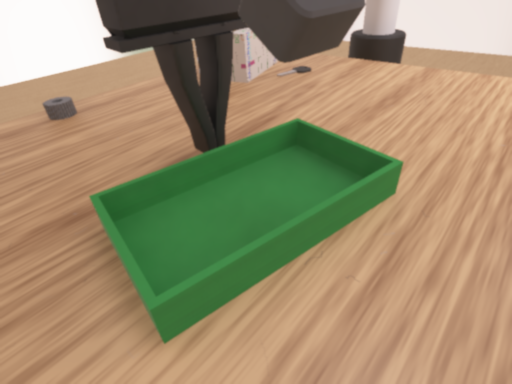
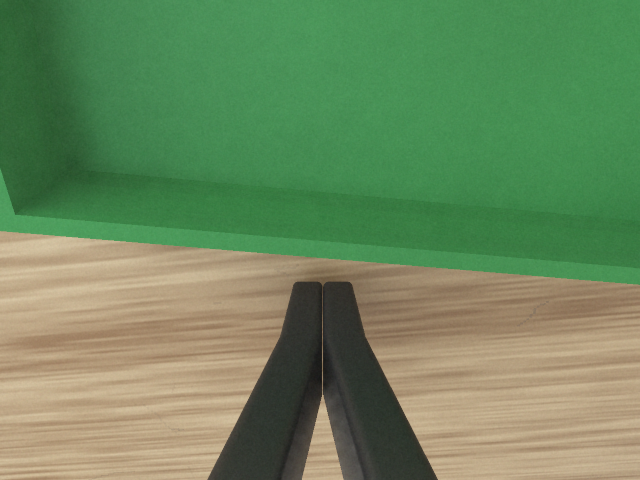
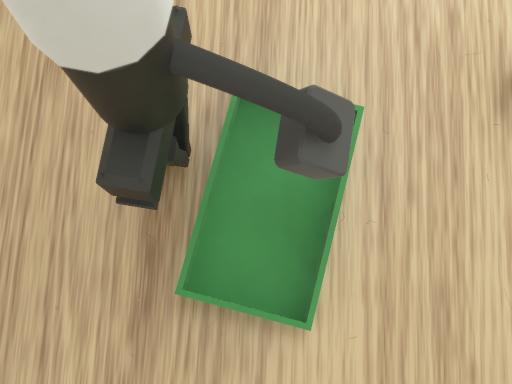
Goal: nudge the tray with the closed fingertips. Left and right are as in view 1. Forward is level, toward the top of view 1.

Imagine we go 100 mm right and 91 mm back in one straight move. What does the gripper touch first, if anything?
The tray
